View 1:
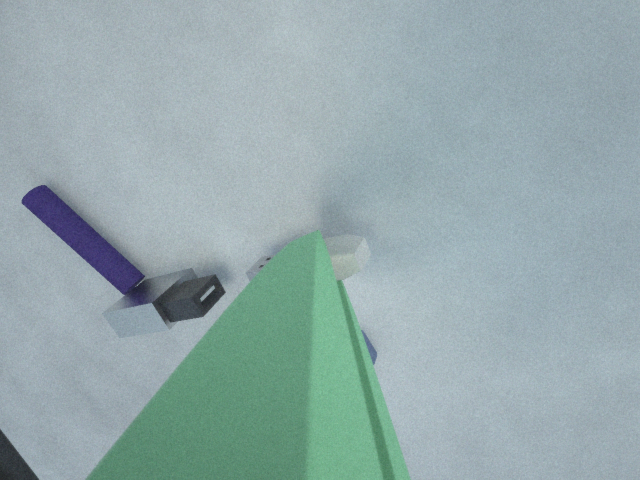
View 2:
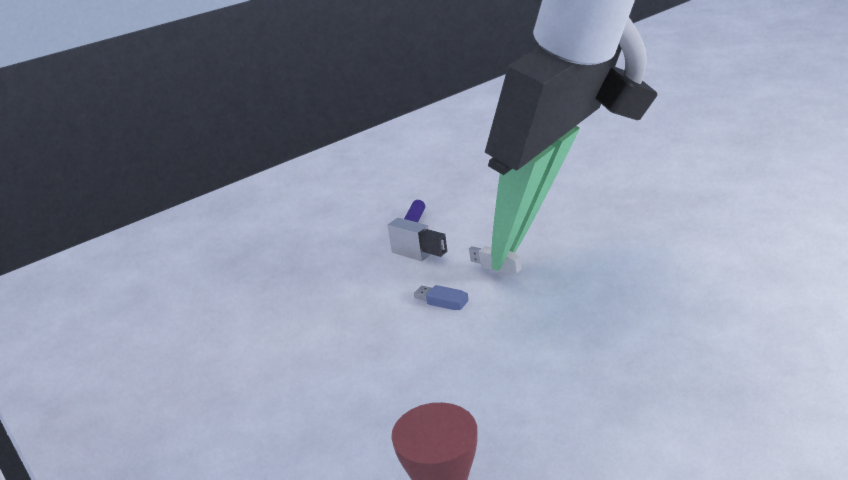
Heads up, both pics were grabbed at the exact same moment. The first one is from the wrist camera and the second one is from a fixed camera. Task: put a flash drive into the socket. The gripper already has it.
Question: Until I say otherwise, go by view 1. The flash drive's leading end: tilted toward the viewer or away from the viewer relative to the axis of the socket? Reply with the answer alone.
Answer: Away

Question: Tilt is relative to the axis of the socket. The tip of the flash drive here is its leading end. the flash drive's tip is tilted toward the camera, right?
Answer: no

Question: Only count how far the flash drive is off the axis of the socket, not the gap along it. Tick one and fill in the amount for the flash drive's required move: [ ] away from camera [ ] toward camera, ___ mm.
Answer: Toward camera, 1.7 mm

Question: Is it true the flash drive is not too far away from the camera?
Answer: No

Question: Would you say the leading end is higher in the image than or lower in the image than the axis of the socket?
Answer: Higher

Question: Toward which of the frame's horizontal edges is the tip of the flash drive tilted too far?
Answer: Toward the top edge

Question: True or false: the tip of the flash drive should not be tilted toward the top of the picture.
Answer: True
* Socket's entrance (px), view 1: (210, 294)
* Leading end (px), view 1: (255, 269)
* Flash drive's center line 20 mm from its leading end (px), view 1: (298, 263)
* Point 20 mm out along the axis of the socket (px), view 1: (248, 286)
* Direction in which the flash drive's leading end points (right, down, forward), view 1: [-0.85, 0.14, 0.50]
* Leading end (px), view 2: (471, 253)
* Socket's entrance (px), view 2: (443, 245)
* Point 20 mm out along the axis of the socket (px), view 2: (463, 251)
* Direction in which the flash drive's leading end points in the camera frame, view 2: [-0.75, -0.17, 0.64]
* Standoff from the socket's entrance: 23.6 mm
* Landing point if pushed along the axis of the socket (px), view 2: (447, 247)
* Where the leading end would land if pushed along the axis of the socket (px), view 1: (210, 279)

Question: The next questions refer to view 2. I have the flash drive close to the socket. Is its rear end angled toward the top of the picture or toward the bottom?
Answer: Top

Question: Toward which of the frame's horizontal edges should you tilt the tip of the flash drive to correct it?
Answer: Toward the top edge
